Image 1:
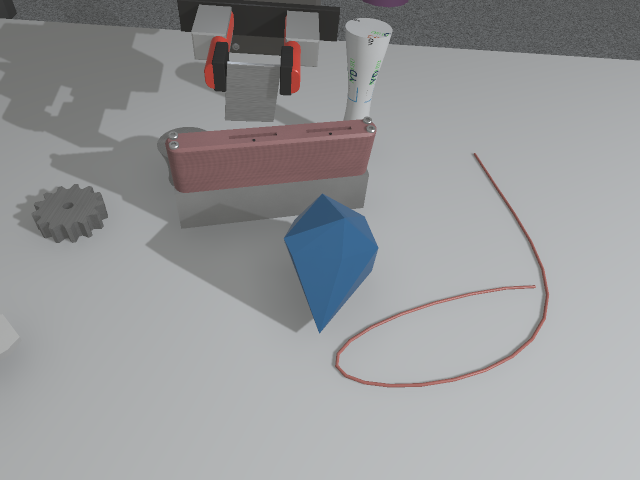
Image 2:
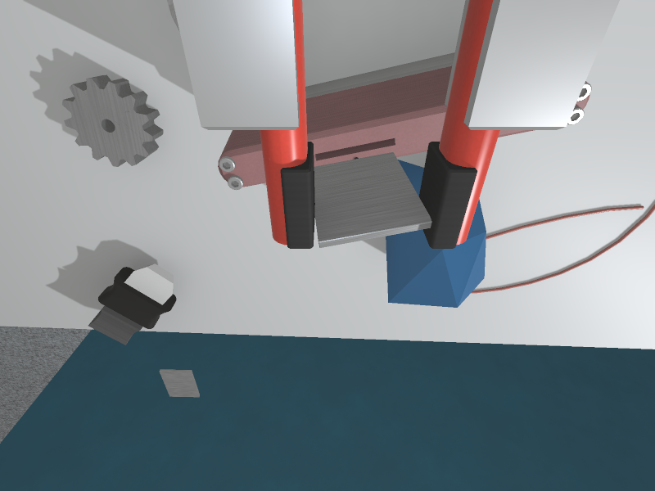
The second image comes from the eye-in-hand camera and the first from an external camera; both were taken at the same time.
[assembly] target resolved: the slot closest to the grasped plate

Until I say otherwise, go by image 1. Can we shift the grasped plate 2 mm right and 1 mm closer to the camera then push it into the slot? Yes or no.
No. Swing the grasped plate's back end 5° left, pivoting on its leading end. Twist it 3° counterclockwise, as seen from its back end. Then make that move, and guide it straight in.
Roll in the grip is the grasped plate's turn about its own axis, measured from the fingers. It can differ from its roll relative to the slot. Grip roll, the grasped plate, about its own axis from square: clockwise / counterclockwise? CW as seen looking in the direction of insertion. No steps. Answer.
counterclockwise
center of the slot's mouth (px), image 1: x=253, y=135
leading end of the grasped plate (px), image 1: x=249, y=120
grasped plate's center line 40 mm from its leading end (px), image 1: x=254, y=66
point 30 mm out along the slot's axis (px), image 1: x=252, y=98
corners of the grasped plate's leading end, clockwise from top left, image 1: x=224, y=118, x=273, y=119, x=273, y=122, x=224, y=120
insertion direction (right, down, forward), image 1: [-0.10, 0.56, 0.82]
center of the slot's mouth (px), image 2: x=354, y=149
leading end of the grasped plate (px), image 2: x=351, y=162
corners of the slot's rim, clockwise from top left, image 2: x=314, y=154, x=394, y=138, x=395, y=145, x=316, y=160
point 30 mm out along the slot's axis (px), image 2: x=362, y=193
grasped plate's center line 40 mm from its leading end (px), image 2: x=374, y=232
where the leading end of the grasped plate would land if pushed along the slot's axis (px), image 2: x=348, y=147
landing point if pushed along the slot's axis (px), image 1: x=249, y=134
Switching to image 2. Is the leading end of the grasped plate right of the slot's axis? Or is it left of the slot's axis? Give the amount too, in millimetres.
left, 2 mm
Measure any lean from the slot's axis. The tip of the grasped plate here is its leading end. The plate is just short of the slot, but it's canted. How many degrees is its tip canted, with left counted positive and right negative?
+5°
